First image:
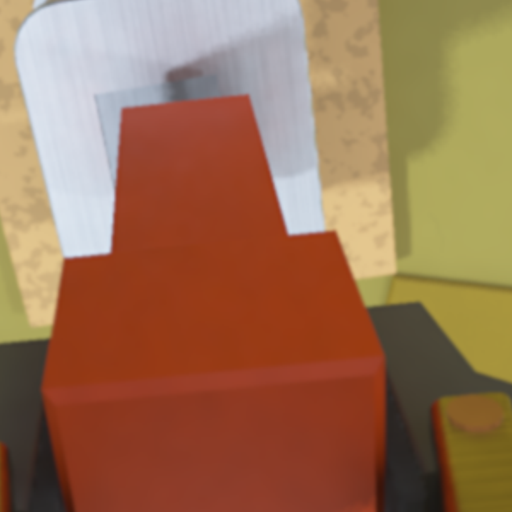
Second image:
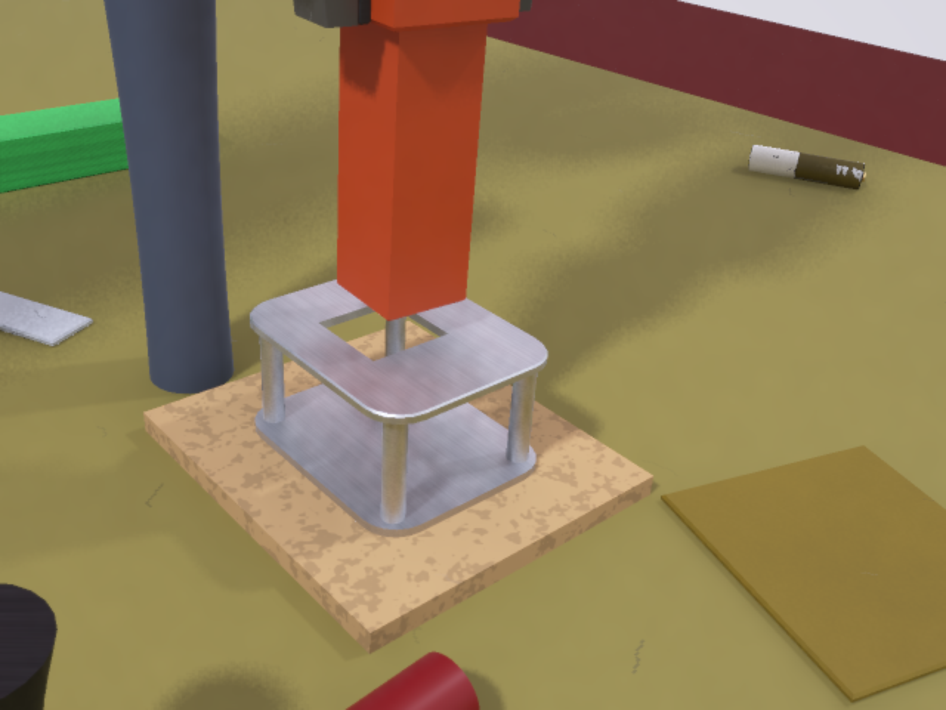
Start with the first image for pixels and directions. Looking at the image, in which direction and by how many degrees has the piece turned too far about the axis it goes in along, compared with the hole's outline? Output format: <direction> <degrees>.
clockwise 3.7

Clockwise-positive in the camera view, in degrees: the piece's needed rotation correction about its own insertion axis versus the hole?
-3.7°

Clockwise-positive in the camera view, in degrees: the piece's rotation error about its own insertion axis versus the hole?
3.7°

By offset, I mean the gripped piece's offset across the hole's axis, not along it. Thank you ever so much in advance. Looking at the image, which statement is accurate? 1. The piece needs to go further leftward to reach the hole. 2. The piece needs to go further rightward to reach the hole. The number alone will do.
1

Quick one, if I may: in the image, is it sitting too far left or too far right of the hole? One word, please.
right
